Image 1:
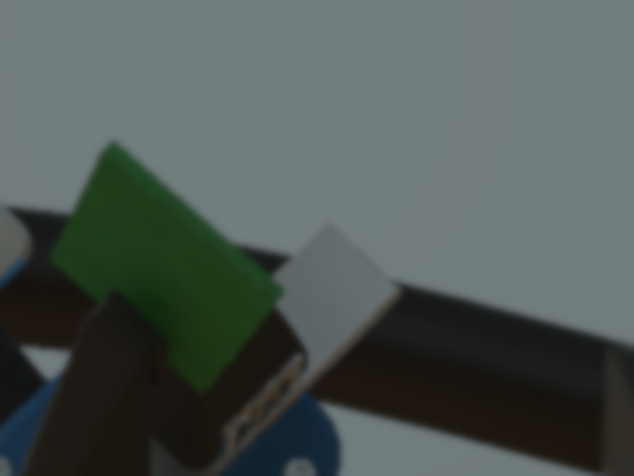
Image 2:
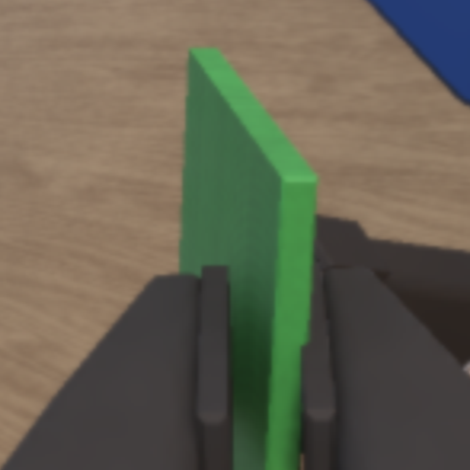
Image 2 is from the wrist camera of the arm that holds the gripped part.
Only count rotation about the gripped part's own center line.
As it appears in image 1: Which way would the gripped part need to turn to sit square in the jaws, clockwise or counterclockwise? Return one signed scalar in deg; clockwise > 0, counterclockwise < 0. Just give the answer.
5
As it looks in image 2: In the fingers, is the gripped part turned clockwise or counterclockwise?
Clockwise
